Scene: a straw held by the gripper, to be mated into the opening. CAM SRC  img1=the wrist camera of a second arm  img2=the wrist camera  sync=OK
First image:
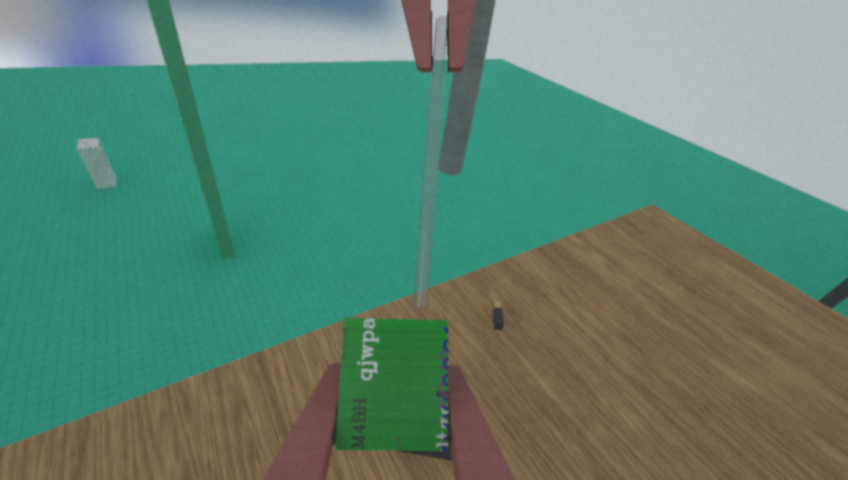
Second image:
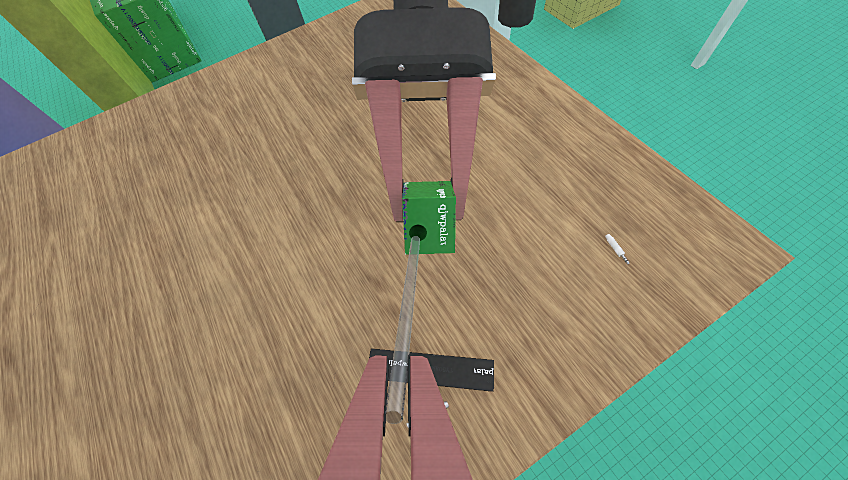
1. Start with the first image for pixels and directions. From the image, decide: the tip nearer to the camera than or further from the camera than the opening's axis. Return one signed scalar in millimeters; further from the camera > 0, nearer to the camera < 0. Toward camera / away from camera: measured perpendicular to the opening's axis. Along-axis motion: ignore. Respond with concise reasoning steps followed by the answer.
The first image: tip at [420, 308], opening at [416, 320]
The second image: tip at [415, 239], opening at [418, 233]
Let g be the gap along the axis, d the offset away from the first image's camera, and s the offset to the right in the first image
s ≈ 1.6 mm
In the first image it looks 5.3 mm out along the axis: 1.0 g - 0.02 d = 5.3
In the second image it looks 4.8 mm out along the axis: 0.39 g + 0.92 d - 0.05 s = 4.8
Solving: g = 5.4 mm, d = 3.0 mm
Answer: 3.0
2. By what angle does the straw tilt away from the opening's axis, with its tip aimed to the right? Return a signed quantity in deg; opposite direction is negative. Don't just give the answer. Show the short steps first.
Tip at [420, 308]
50 mm back along its center line: [428, 197]
If it were straight, that would be at [422, 196]
The difference has a component of 6.0 px to the right
At about 2.2 px/mm, that's 6.0 / 2.2 = 2.7 mm
Its tail end leans asin(2.7 / 50) = 3° that way, so its tip points to the left
Answer: -3
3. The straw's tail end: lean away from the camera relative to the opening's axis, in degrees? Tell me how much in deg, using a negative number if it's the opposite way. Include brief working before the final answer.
Tip at [420, 308]
50 mm back along its center line: [428, 197]
If it were straight, that would be at [422, 196]
The difference has a component of 0.2 px nearer to the camera
At about 0.77 px/mm, that's 0.2 / 0.77 = 0.3 mm
Its tail end leans asin(0.3 / 50) = 0° that way
Answer: 0
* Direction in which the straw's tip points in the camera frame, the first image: [-0.08, 0.97, -0.22]
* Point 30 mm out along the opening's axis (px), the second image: [418, 251]
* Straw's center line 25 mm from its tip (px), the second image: [413, 256]
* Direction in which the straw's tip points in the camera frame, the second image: [0.04, -0.42, 0.91]
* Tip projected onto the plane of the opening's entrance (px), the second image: [415, 236]
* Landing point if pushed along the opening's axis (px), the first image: [420, 320]
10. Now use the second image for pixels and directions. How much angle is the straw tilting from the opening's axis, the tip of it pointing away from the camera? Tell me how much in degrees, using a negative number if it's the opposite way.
0
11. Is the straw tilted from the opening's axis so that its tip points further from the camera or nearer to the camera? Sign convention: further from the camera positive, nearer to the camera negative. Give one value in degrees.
0
